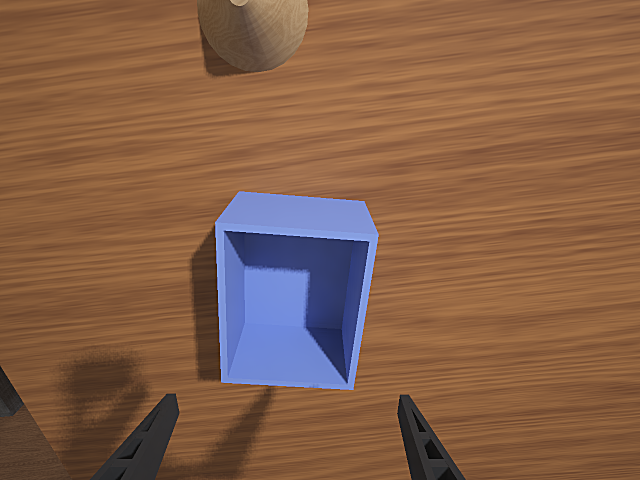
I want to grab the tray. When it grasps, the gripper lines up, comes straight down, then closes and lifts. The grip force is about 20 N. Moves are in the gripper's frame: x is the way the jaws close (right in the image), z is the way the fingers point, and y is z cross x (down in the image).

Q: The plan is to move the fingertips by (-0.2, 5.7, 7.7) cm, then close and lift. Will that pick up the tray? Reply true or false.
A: false
